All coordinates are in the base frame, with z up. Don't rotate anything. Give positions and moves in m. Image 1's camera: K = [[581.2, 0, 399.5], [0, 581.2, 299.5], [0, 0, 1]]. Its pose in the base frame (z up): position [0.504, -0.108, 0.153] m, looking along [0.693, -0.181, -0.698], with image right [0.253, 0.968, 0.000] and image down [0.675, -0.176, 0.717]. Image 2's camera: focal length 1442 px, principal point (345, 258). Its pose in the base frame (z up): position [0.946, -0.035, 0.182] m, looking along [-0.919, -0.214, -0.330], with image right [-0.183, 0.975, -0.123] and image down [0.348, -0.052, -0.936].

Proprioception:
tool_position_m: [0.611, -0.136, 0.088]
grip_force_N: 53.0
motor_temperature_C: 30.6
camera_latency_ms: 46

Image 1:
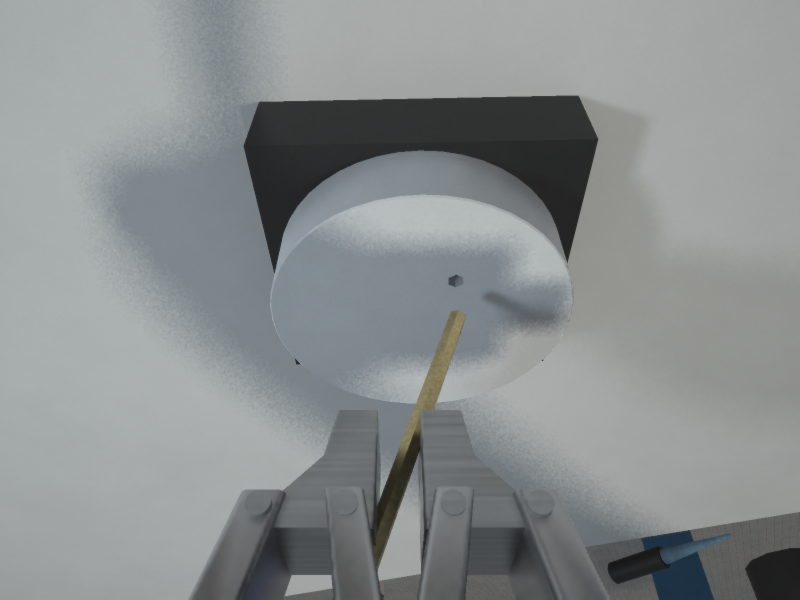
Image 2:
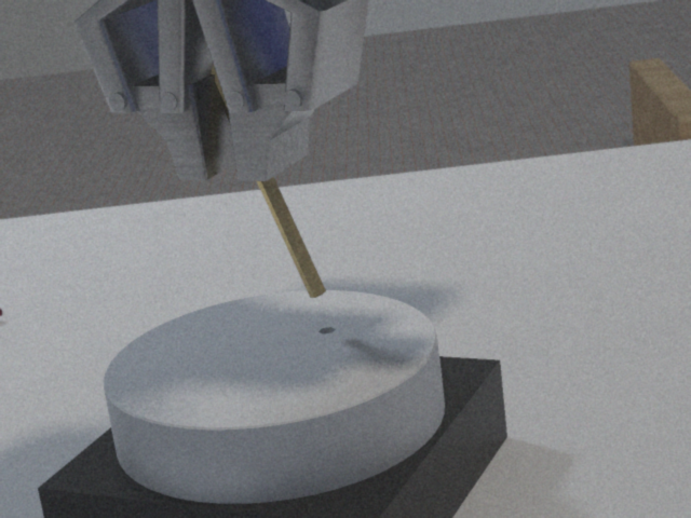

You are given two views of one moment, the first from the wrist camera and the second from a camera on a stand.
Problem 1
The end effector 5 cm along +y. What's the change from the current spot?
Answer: [0.000, 0.050, 0.000]
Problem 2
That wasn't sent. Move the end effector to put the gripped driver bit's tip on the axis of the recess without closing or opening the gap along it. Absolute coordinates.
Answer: [0.609, -0.136, 0.088]
